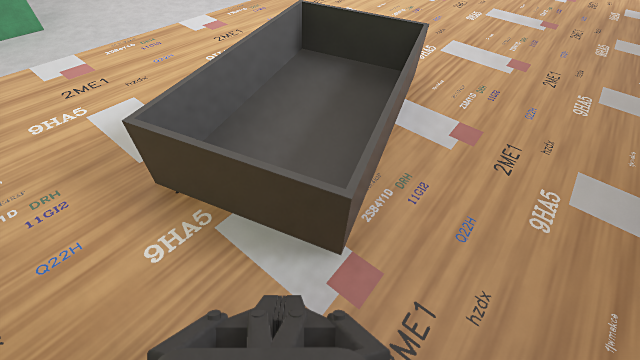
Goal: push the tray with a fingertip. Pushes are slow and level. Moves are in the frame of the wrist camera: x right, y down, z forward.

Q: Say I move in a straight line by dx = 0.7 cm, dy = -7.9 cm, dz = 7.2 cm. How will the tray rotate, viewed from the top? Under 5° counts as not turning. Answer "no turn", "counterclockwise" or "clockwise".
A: no turn
